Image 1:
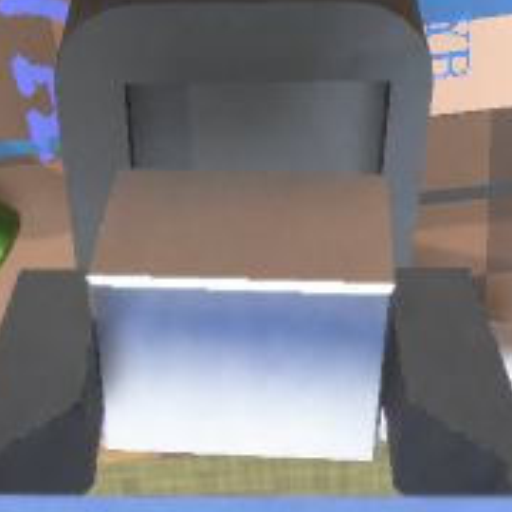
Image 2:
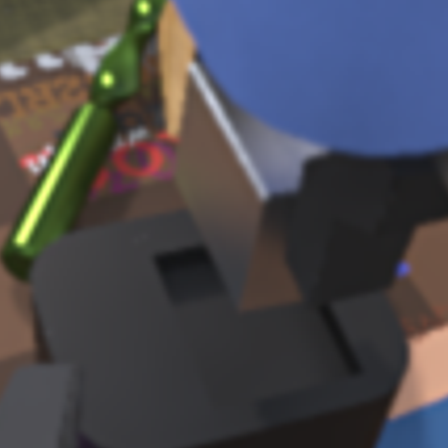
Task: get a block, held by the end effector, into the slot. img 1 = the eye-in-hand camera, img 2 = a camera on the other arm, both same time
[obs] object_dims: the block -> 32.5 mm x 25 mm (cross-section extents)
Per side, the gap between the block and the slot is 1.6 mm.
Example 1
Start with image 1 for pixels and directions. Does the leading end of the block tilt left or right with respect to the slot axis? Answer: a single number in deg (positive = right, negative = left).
3
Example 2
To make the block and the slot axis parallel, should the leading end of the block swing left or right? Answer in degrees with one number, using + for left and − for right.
3
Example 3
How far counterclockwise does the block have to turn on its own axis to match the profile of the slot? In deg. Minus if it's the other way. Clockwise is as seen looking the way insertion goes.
0
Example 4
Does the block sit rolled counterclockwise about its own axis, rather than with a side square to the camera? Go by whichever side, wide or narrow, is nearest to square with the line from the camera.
yes
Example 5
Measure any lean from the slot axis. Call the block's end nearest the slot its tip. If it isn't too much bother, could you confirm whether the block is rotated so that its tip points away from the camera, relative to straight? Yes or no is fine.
Yes
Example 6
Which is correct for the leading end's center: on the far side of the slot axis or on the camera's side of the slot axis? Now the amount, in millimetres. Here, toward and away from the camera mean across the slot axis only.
camera's side, 1.0 mm
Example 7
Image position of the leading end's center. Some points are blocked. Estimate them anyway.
[250, 256]
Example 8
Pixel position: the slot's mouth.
[256, 172]
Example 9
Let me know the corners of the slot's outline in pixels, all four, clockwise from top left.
[123, 83], [391, 80], [374, 252], [137, 253]
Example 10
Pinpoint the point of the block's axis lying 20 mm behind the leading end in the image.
[241, 352]
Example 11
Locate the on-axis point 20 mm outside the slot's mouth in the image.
[257, 258]
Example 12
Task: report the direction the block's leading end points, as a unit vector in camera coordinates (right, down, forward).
[0.09, -0.64, 0.76]
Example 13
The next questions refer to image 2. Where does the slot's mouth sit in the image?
[255, 312]
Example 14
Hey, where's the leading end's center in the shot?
[273, 230]
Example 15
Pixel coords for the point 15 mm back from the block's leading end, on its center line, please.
[289, 162]
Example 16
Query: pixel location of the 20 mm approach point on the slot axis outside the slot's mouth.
[269, 239]
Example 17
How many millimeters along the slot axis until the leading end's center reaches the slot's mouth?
20.9 mm
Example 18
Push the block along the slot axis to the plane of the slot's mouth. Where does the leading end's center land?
[258, 307]
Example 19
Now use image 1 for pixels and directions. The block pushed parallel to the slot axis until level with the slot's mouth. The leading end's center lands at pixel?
[249, 166]
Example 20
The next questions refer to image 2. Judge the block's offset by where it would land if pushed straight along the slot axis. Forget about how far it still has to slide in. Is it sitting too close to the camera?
No
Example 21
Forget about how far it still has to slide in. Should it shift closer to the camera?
Yes
